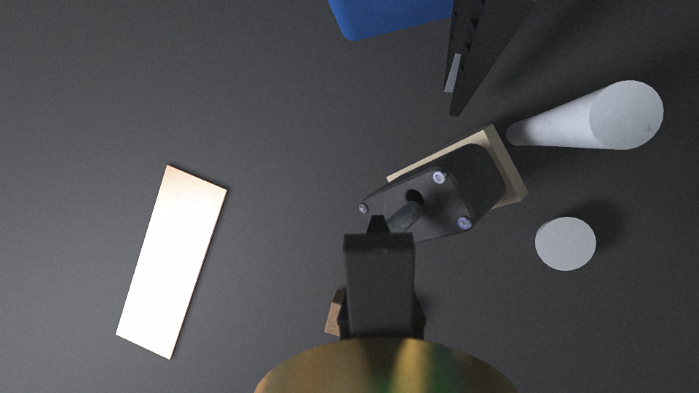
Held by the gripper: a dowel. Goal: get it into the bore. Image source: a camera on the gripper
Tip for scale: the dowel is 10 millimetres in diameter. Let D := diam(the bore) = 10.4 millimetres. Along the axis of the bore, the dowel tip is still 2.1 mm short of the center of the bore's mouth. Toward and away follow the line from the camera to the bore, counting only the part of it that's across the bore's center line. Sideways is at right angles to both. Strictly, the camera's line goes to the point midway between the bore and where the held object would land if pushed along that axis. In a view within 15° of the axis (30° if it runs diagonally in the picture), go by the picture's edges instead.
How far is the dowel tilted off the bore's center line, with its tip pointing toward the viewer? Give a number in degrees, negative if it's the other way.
-4
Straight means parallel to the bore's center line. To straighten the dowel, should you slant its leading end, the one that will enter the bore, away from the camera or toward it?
toward
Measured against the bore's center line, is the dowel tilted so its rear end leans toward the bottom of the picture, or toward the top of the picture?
Down
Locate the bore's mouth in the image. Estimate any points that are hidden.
[414, 199]
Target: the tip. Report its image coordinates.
[415, 209]
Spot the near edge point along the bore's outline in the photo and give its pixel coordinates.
[420, 194]
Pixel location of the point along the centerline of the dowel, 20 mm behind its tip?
[393, 227]
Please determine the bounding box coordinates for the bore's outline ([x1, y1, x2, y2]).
[405, 190, 423, 208]
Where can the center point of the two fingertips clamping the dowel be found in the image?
[378, 231]
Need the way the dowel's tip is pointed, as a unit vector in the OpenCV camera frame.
[0.63, -0.41, 0.66]
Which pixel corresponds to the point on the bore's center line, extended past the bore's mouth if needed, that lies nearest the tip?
[411, 201]
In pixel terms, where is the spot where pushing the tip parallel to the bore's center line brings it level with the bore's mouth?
[417, 207]
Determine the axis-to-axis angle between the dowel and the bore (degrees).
4°
